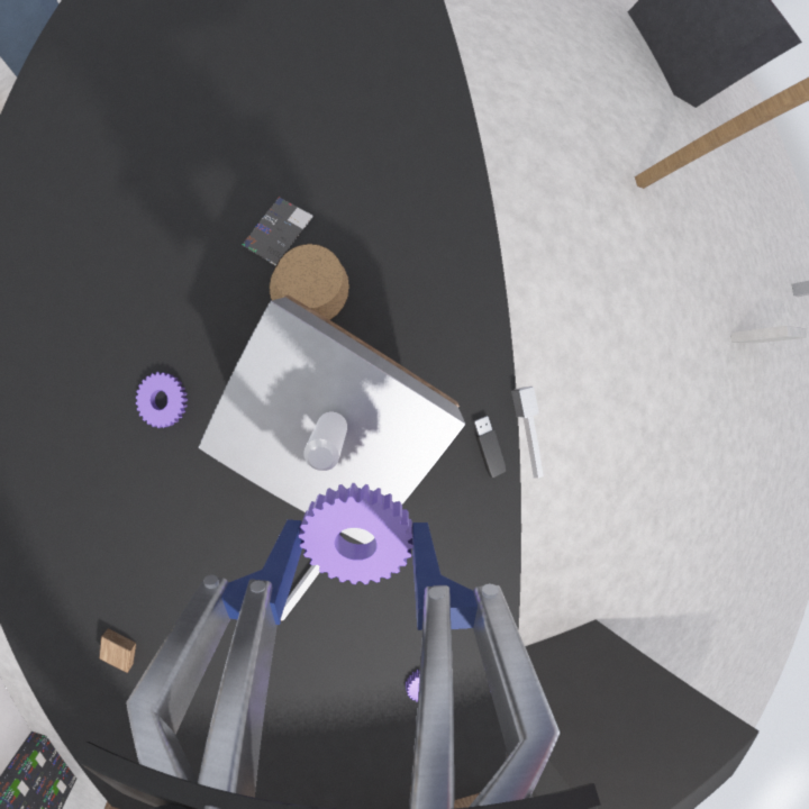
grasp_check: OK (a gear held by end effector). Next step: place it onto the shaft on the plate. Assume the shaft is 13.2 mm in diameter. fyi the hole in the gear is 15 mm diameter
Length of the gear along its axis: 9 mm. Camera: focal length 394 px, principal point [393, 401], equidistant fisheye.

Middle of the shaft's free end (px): [320, 457]
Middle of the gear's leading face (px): [357, 528]
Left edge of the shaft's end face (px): [308, 454]
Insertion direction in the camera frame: [0.00, -0.32, 0.95]
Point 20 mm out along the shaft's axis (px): [310, 486]
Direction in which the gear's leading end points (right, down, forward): [0.00, -0.33, 0.94]
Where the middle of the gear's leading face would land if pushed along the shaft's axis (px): [359, 514]
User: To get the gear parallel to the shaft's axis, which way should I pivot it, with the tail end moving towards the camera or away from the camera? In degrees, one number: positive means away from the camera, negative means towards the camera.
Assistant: 0
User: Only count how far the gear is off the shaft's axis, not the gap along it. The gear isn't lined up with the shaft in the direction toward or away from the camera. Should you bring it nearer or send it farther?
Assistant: Nearer
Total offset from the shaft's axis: 28.2 mm
